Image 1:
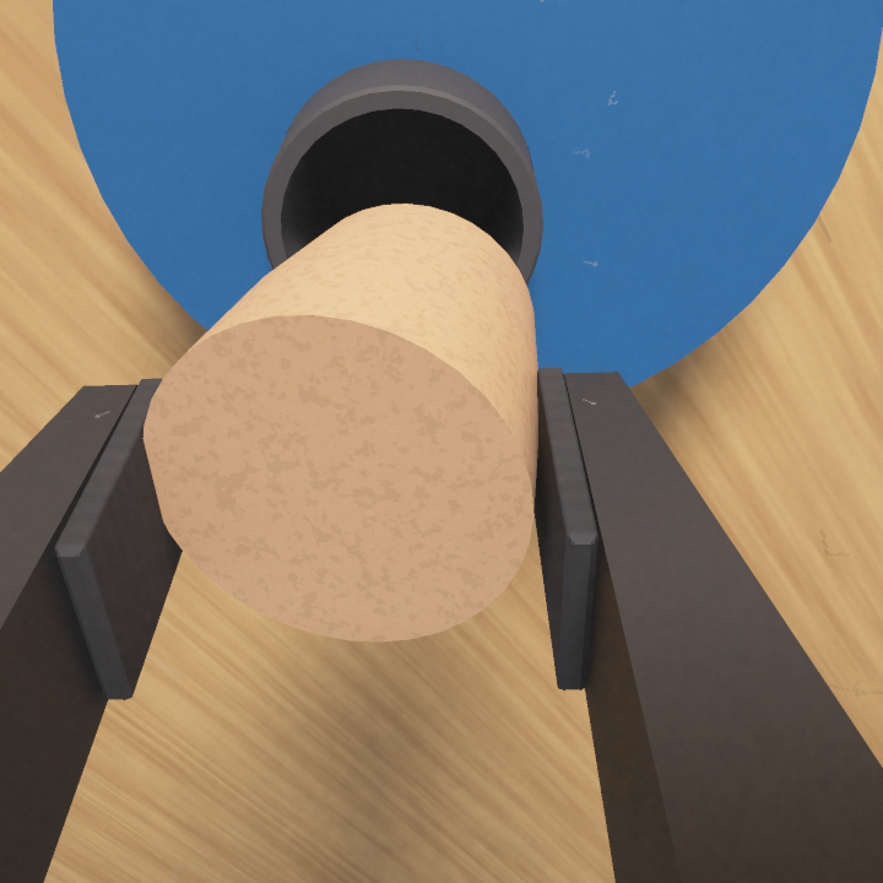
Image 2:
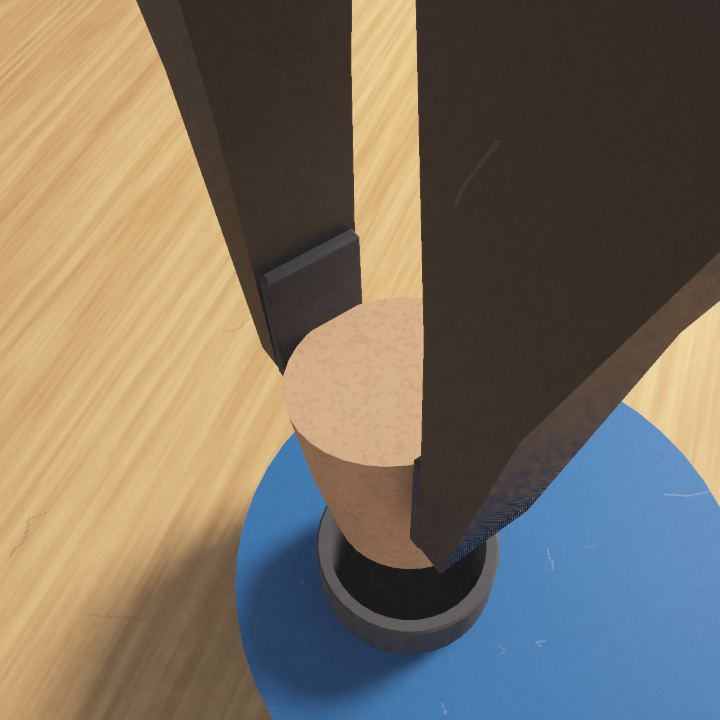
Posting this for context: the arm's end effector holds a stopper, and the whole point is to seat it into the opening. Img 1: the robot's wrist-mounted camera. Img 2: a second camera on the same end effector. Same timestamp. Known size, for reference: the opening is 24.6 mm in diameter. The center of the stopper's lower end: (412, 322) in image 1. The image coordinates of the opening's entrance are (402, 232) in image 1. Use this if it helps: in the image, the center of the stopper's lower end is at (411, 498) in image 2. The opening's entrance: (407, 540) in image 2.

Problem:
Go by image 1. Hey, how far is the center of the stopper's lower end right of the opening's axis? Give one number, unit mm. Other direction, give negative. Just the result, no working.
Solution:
+2

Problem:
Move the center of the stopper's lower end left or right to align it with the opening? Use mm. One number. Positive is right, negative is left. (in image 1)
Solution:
-2

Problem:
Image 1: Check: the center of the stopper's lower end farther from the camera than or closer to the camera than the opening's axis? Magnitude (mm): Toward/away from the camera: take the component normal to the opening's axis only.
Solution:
farther, 1 mm

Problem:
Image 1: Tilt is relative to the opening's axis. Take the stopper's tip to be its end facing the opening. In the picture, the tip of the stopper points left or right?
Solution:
right

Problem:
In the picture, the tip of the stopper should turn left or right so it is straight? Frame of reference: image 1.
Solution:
left
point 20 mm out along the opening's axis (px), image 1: (394, 322)
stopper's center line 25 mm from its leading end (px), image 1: (333, 496)
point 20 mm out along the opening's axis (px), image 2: (410, 483)
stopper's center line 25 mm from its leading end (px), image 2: (394, 373)
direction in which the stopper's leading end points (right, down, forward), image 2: [0.13, 0.69, 0.71]
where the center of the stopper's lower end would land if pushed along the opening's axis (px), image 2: (409, 550)
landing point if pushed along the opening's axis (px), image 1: (416, 239)

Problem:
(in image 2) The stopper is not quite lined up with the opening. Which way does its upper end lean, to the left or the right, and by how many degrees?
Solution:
To the left, 6°

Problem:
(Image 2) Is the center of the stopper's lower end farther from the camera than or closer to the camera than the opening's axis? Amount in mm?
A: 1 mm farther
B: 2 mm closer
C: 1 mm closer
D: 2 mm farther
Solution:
B

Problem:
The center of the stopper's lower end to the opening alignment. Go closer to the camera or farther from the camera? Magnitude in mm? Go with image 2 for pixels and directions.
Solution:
farther, 2 mm
